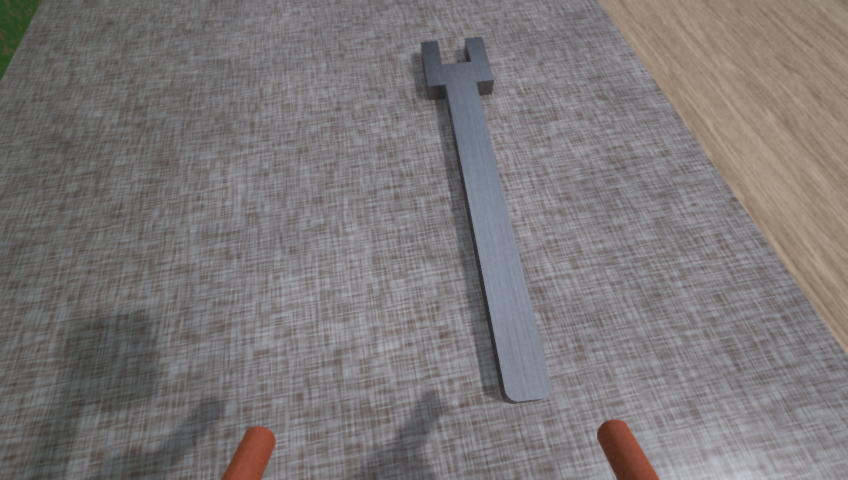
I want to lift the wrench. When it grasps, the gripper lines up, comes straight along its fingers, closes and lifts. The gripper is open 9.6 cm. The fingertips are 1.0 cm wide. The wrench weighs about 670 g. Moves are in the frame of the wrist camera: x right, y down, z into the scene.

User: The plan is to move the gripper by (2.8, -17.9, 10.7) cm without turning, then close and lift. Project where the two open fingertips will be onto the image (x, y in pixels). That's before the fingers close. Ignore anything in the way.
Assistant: (395, 35) and (561, 29)

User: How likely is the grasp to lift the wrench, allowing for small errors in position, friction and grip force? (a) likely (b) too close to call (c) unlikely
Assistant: c

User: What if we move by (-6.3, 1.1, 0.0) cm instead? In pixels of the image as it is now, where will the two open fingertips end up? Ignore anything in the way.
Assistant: (65, 474) and (383, 468)

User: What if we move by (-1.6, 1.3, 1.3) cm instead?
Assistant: (242, 456) and (530, 451)

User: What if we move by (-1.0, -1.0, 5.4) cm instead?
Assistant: (300, 352) and (518, 347)

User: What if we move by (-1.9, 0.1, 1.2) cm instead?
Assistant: (232, 422) and (521, 417)

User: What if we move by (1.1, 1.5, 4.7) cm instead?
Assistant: (344, 414) and (571, 410)
